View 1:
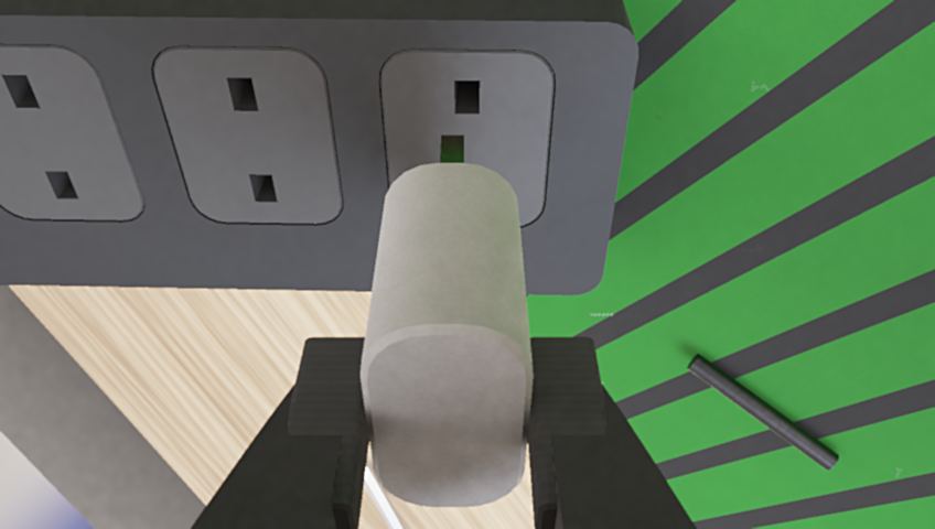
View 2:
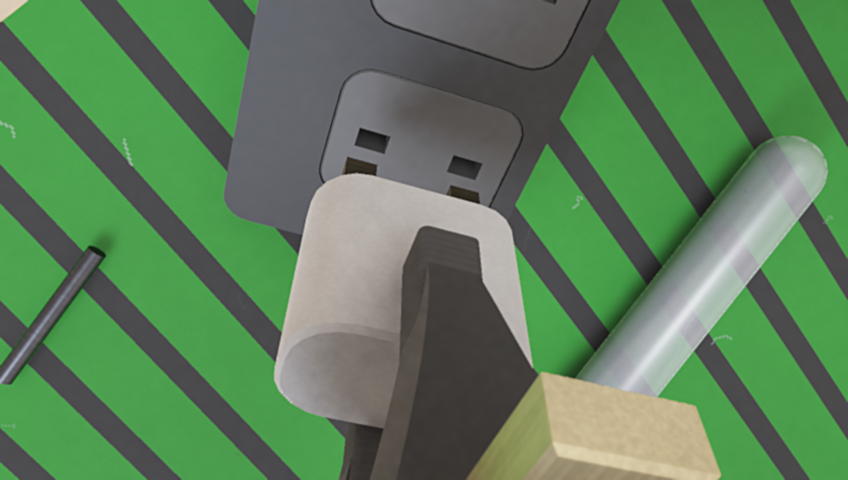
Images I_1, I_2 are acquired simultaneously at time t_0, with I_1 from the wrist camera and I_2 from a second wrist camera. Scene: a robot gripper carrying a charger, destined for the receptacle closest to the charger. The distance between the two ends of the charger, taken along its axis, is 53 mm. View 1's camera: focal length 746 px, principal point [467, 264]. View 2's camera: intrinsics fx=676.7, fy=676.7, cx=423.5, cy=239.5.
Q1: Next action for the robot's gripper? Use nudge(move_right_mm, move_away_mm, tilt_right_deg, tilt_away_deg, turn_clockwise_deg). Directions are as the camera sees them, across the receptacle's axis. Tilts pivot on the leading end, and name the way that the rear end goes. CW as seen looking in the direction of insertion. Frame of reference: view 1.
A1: nudge(2.0, -2.3, -2, 1, 0)

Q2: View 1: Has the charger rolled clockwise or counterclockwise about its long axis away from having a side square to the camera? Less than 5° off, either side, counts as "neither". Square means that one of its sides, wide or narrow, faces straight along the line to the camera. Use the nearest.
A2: neither

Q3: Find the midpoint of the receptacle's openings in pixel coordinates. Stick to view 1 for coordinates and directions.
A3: [467, 146]

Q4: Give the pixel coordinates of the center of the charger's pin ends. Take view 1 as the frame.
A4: [453, 199]

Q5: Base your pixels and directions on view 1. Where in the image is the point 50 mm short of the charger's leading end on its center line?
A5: [448, 411]

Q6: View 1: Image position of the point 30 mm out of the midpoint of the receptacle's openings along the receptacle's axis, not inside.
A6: [462, 241]

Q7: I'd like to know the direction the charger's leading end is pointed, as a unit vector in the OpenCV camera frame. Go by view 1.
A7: [0.00, -0.65, 0.76]

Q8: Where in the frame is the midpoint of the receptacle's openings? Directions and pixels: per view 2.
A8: [419, 154]

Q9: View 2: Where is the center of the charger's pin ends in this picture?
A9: [411, 181]

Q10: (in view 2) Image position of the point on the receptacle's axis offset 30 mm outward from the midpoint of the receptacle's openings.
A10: [417, 236]

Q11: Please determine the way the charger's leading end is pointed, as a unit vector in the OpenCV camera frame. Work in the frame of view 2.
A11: [0.00, -0.65, 0.76]

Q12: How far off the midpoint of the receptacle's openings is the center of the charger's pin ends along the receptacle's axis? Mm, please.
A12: 15 mm

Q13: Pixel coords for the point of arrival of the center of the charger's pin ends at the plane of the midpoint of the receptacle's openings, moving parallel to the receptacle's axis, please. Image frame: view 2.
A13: [412, 144]

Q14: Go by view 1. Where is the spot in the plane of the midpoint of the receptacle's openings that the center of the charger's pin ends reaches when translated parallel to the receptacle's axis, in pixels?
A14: [456, 155]
